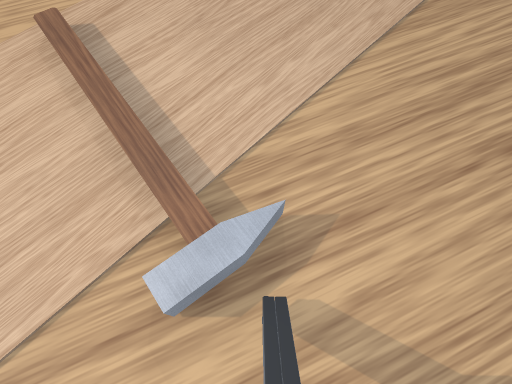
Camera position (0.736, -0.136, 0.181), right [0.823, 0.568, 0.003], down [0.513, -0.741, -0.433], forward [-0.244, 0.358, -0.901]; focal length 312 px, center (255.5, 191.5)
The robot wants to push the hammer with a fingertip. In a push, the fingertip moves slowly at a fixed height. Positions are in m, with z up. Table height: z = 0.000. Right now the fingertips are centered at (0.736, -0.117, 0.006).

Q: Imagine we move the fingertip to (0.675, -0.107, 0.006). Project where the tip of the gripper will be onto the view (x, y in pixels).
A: (197, 232)

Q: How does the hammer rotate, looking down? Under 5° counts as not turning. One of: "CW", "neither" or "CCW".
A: neither

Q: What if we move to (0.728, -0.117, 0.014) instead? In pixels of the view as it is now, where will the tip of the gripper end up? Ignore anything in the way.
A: (262, 298)
